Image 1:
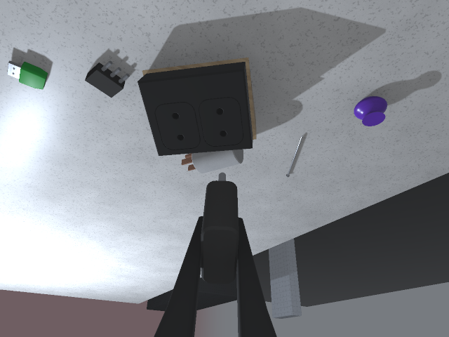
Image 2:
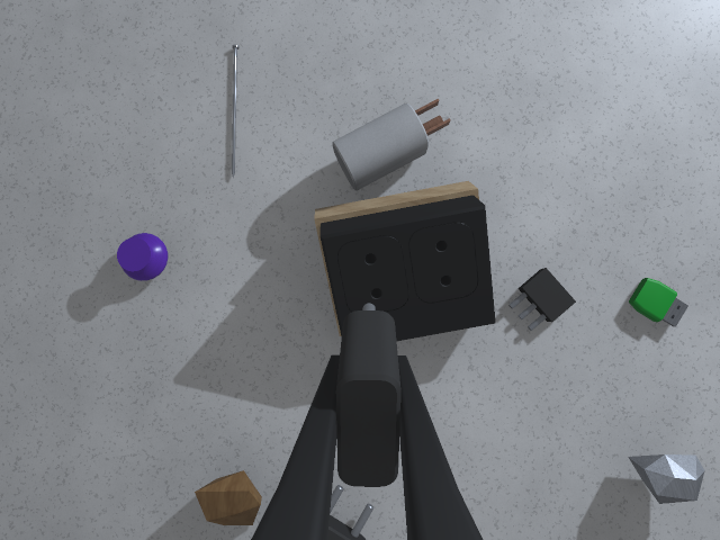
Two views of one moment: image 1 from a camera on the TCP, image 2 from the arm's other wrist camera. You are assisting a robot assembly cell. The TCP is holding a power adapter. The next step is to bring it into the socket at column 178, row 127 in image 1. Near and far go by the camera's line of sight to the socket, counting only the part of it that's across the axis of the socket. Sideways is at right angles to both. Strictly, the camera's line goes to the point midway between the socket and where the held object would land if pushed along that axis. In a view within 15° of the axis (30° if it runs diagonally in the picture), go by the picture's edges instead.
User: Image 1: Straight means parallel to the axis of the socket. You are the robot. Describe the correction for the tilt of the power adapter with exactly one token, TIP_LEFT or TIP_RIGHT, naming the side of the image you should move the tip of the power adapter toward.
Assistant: TIP_RIGHT
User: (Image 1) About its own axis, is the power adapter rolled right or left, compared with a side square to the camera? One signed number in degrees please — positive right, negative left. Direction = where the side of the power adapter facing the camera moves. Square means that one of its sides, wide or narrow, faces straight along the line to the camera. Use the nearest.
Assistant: 0
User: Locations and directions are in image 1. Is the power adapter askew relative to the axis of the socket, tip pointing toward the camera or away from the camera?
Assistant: Away
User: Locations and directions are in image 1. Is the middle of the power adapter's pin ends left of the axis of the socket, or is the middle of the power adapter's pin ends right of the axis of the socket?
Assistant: Right
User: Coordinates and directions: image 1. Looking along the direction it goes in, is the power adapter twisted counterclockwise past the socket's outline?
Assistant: No.
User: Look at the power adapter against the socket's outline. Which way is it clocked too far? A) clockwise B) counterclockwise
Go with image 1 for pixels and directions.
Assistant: A
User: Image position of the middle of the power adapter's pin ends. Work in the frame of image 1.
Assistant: (221,188)
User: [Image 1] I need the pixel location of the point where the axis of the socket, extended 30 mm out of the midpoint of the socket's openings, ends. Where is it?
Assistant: (169,144)
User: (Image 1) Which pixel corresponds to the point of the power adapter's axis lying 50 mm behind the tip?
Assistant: (219,249)
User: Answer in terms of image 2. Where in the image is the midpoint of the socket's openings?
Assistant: (443,263)
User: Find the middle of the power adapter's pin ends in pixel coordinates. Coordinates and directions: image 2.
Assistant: (368,331)
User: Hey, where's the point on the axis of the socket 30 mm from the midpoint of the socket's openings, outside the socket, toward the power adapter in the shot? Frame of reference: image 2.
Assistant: (457,287)
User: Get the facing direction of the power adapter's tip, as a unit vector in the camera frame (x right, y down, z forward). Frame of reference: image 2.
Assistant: [0.02, -0.37, 0.93]
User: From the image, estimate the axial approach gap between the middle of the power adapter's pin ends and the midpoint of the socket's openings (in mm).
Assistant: 75.5 mm
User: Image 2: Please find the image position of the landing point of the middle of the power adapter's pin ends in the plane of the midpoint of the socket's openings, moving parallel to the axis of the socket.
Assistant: (358,259)
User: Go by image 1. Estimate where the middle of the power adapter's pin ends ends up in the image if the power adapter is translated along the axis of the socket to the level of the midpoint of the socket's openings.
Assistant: (230,134)
